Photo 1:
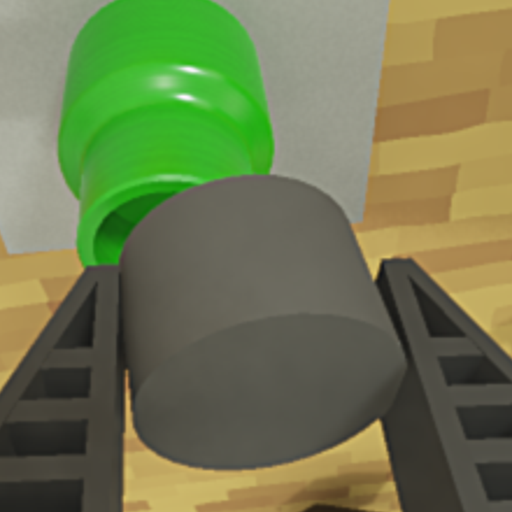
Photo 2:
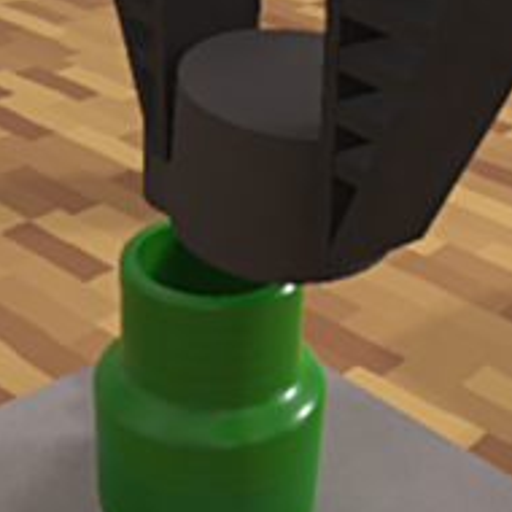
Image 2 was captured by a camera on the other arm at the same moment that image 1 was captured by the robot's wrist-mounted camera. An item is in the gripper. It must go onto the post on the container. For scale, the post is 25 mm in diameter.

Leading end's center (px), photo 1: [236, 265]
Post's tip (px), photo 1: [169, 250]
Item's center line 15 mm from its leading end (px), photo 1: [261, 364]
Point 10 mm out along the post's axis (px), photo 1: [171, 306]
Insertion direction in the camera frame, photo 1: [-0.06, -0.74, 0.67]
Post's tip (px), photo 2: [212, 256]
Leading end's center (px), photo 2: [282, 218]
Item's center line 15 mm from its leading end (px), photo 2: [295, 115]
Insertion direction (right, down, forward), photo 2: [-0.06, 0.88, 0.47]
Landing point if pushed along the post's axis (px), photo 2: [279, 271]
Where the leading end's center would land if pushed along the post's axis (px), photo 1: [231, 222]

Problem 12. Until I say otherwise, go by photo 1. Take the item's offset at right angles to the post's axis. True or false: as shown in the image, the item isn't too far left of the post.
True

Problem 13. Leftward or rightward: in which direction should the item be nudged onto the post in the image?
Leftward

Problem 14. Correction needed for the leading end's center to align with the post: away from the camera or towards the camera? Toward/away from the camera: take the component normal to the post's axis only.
Away

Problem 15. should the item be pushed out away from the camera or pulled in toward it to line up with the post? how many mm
pushed out away from the camera, 4 mm

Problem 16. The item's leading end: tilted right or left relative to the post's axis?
Left

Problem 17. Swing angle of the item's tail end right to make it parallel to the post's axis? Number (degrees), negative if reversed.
-6
